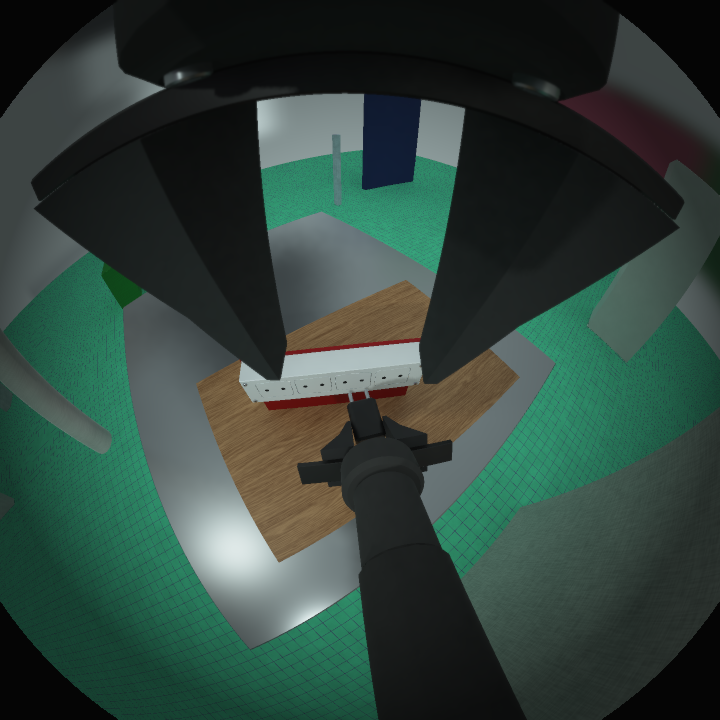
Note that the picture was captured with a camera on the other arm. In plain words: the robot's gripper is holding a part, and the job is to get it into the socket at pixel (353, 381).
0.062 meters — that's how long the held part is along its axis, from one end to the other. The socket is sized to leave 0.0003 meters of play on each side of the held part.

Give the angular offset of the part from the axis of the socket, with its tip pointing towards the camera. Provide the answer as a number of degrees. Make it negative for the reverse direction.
0
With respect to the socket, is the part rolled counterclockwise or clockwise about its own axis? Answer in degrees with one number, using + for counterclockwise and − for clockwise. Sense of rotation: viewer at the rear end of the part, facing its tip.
3
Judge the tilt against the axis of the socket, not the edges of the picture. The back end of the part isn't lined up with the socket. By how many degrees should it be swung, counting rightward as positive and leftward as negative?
-5°
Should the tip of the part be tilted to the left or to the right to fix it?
The tip should be tilted to the right.
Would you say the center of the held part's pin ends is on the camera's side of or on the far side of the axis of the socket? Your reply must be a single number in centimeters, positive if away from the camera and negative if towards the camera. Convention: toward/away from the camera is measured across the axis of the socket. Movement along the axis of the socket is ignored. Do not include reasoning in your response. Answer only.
1.60
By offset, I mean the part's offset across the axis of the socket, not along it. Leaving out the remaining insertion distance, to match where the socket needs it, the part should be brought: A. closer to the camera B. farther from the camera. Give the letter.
A
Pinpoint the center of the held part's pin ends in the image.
(357, 391)
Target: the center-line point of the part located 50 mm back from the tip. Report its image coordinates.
(368, 430)
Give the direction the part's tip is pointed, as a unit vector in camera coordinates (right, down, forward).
[-0.24, -0.77, 0.59]
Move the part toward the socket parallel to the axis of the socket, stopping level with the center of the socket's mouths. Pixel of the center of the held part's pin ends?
(357, 388)
